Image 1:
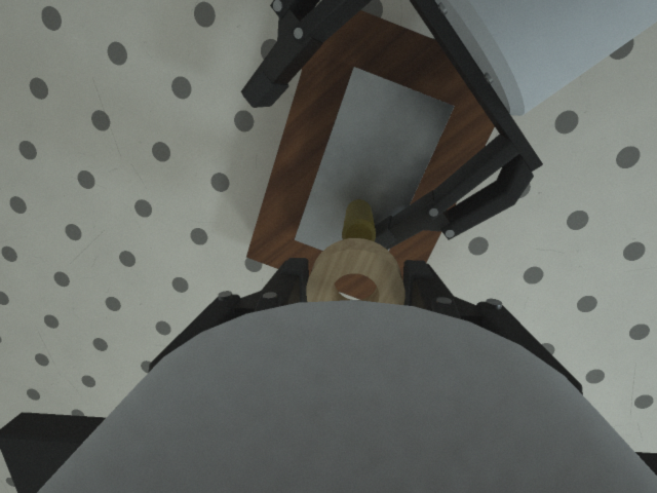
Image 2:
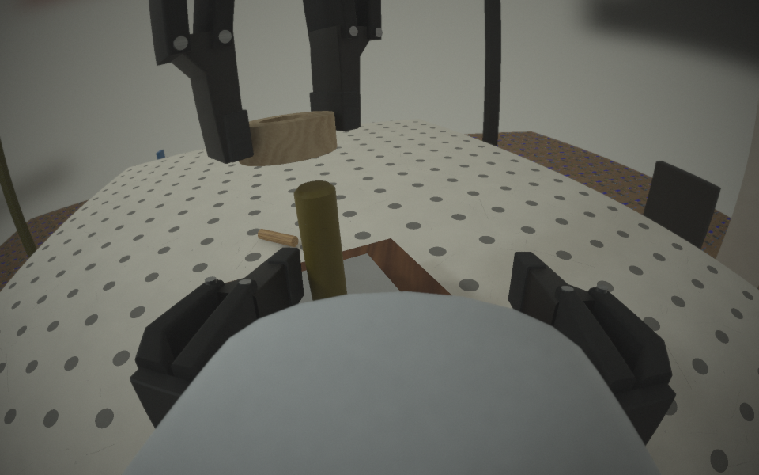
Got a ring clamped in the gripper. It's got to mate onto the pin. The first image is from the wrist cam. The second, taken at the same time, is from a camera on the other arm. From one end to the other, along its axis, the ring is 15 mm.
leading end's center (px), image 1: [355, 280]
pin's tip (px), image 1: [358, 236]
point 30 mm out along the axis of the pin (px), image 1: [358, 256]
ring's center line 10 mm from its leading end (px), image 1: [355, 290]
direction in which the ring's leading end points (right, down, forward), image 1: [0.11, -0.34, 0.94]
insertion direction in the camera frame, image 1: [0.09, -0.30, 0.95]
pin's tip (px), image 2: [313, 185]
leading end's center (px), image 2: [287, 152]
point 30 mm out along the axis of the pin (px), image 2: [305, 110]
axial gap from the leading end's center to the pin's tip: 11 mm
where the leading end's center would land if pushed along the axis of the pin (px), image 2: [291, 176]
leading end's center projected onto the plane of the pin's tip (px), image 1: [355, 271]

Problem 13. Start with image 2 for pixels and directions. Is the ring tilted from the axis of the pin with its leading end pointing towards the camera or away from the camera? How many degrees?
2° towards

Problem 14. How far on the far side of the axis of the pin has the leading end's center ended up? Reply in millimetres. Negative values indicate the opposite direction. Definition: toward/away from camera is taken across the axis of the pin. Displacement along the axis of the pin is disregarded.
17

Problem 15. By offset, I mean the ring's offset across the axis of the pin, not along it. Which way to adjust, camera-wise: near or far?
Near.

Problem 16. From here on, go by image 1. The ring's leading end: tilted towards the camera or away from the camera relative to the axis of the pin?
towards

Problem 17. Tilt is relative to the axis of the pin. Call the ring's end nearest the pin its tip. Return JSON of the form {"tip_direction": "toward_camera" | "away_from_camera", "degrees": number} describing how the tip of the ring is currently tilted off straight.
{"tip_direction": "toward_camera", "degrees": 2}
